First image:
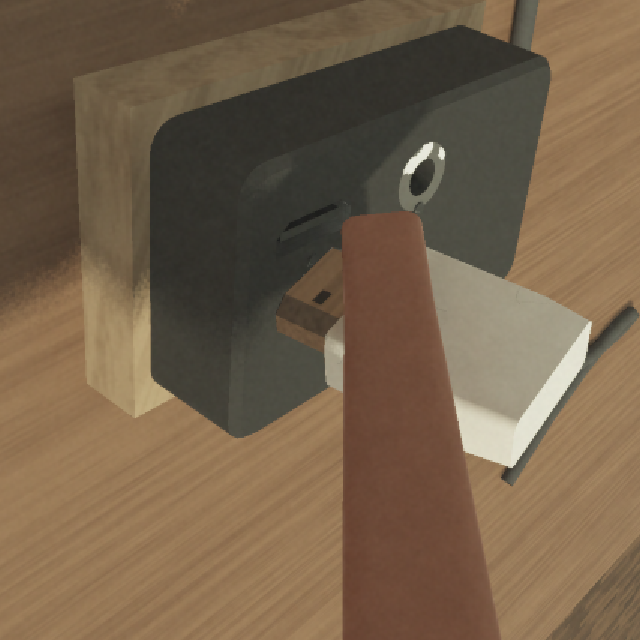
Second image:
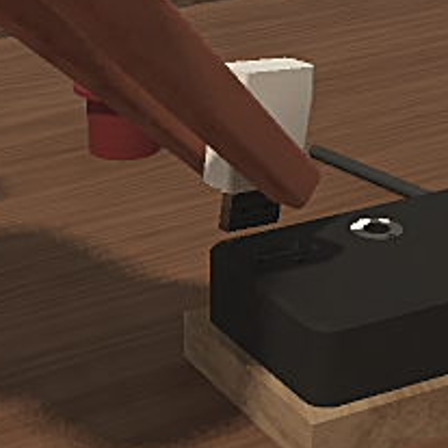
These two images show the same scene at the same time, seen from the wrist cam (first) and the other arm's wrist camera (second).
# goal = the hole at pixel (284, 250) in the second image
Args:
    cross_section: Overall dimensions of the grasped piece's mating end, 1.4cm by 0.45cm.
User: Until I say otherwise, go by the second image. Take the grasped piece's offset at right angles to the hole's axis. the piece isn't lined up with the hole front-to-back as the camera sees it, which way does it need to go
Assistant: back, away from the camera

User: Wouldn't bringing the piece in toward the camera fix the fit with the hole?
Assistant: No

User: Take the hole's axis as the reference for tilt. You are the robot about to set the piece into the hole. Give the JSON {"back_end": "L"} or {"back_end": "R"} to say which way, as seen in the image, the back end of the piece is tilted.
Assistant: {"back_end": "R"}

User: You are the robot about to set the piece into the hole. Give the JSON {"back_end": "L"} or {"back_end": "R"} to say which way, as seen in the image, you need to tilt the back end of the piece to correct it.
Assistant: {"back_end": "L"}

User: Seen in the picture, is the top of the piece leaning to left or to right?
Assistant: right

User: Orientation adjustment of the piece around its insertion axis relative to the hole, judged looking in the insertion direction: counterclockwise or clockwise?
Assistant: clockwise

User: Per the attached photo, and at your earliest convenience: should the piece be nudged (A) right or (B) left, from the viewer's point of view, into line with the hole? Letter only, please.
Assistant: A

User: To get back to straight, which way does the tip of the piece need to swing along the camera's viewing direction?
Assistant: Away from the camera

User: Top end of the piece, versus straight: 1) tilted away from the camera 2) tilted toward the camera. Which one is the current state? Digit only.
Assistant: 1
